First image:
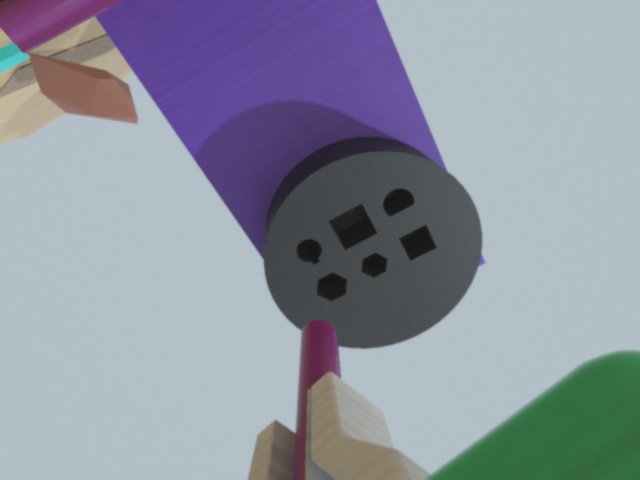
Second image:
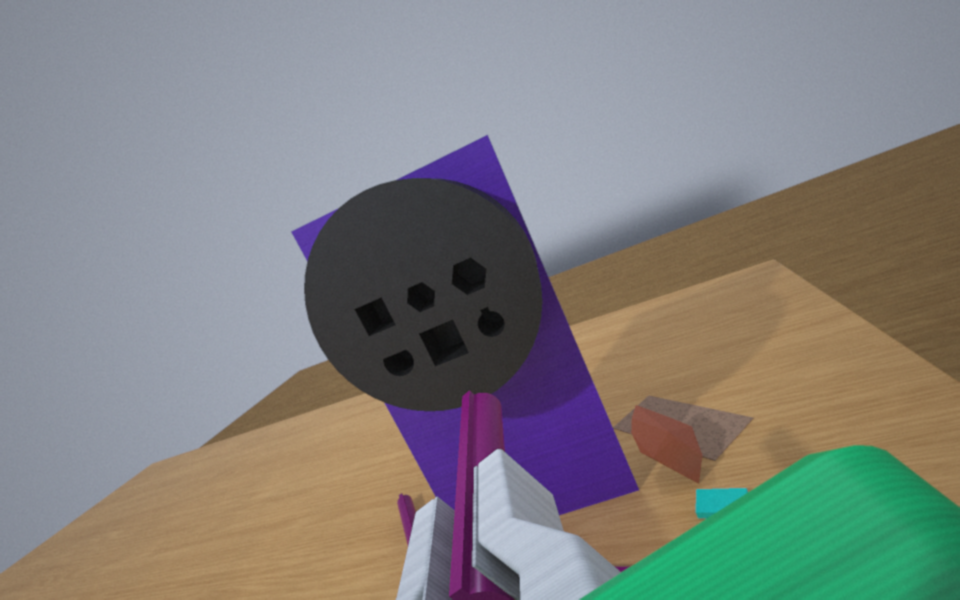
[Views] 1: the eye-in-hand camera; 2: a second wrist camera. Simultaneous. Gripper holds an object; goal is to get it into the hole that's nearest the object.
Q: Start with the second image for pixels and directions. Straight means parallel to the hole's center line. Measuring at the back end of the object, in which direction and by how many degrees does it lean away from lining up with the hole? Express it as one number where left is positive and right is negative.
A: -5°
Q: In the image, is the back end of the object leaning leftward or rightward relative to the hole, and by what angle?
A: Rightward, 5°
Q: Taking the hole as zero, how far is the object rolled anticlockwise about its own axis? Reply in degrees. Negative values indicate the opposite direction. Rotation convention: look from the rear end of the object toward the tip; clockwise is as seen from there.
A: 19
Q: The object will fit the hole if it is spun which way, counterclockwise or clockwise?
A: clockwise
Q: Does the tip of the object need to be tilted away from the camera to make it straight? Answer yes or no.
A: yes
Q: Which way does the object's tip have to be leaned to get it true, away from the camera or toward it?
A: Away
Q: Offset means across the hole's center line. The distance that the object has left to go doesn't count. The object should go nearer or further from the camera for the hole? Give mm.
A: Nearer, 5 mm.
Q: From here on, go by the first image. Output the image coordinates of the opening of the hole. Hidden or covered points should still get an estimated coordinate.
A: (309, 250)
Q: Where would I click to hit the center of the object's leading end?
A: (318, 334)
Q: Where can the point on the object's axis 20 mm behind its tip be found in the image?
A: (318, 367)
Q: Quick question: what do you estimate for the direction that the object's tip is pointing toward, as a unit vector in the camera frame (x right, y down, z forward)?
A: [0.00, -0.34, 0.94]
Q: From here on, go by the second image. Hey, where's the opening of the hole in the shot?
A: (491, 324)
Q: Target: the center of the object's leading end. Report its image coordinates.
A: (483, 408)
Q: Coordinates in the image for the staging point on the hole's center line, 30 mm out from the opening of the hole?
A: (487, 344)
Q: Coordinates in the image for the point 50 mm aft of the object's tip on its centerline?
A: (484, 519)
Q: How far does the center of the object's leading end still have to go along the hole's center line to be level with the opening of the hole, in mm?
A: 82 mm
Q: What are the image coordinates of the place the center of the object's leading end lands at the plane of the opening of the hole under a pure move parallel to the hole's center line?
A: (494, 333)
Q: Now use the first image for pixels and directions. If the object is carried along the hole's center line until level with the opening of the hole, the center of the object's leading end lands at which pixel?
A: (304, 242)
